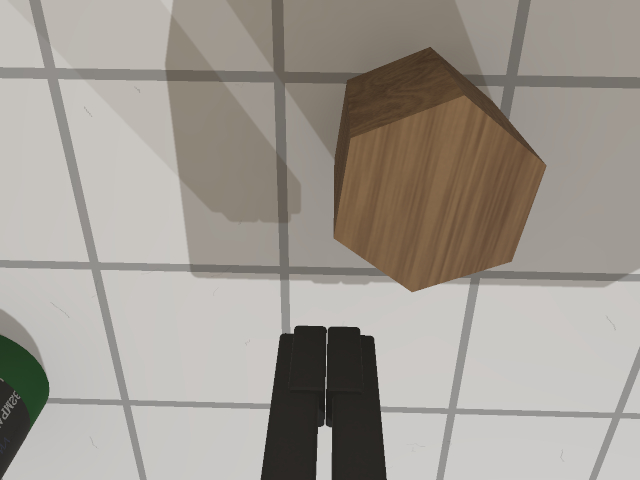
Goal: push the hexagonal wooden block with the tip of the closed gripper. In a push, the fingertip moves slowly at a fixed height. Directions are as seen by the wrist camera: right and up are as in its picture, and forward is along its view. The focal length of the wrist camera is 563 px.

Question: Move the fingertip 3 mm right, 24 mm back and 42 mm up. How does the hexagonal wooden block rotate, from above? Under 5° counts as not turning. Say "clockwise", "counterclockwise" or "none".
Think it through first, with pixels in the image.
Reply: The push goes from [326, 344] to [343, 178].
In the image, it goes mostly up.
The center of mass is at [421, 162]. Projected to the push's height, it's at [426, 175].
The push's line passes left of the center of mass.
Pushing up, left of the center of mass, turns it clockwise.
Answer: clockwise
